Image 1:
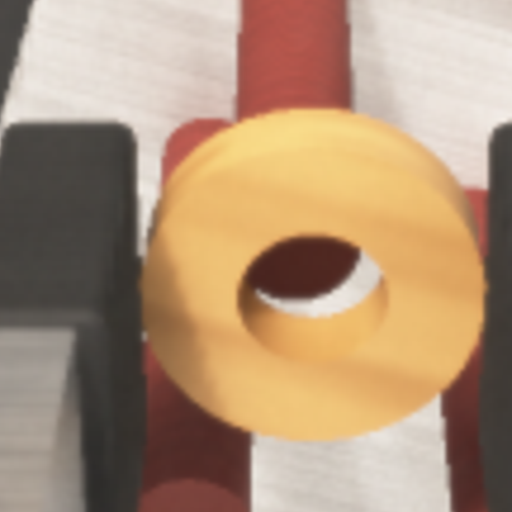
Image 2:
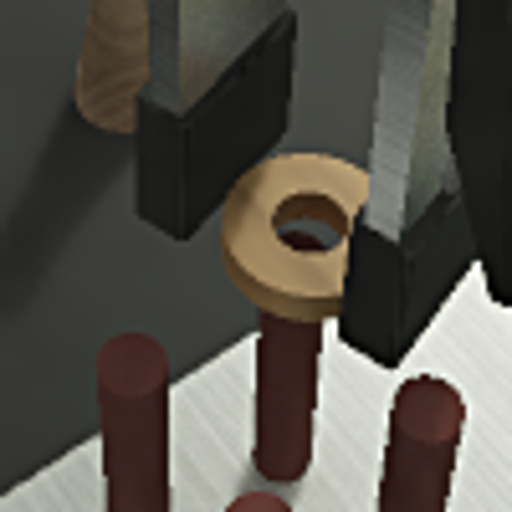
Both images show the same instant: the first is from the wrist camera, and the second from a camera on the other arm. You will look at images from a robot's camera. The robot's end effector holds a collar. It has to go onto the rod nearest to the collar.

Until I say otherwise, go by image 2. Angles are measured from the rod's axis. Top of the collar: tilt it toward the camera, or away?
Toward
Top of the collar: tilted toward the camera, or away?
Away
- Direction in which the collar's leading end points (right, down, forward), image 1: [0.00, -0.45, 0.89]
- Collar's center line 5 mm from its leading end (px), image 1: (312, 294)
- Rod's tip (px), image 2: (295, 260)
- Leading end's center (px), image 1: (312, 254)
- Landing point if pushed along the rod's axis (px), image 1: (312, 235)
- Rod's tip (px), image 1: (295, 247)
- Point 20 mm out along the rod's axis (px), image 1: (296, 430)
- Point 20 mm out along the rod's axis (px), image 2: (301, 168)
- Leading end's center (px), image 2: (307, 249)
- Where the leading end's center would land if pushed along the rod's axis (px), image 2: (306, 259)
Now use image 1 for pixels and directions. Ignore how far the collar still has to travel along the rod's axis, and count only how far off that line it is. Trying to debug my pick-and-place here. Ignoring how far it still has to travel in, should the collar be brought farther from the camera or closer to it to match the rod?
Farther
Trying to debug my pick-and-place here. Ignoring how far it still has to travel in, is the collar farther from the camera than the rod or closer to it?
Closer
